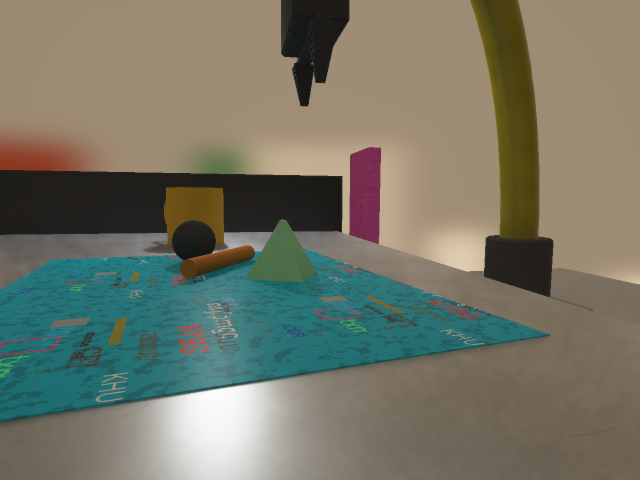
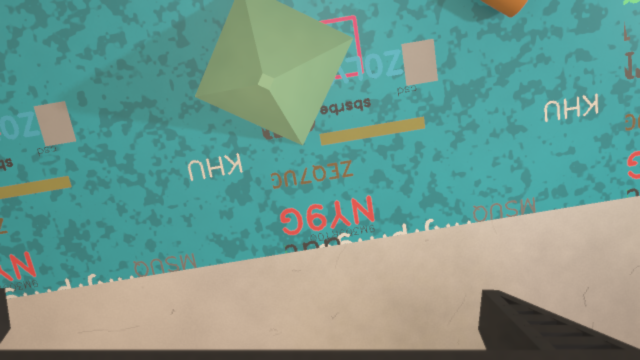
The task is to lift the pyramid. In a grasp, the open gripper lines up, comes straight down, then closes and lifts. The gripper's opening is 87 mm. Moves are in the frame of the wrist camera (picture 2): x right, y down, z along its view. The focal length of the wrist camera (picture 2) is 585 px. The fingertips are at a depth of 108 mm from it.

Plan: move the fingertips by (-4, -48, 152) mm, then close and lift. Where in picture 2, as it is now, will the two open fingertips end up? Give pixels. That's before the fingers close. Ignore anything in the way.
(182, 125) and (378, 127)

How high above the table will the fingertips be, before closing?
14 mm

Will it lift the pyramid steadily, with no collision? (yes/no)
no
